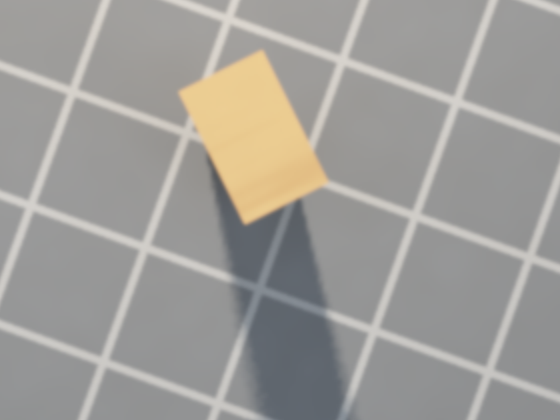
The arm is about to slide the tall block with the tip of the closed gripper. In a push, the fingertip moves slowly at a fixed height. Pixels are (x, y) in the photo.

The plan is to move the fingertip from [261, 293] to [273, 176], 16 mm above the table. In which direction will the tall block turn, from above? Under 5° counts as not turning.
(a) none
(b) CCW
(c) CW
b
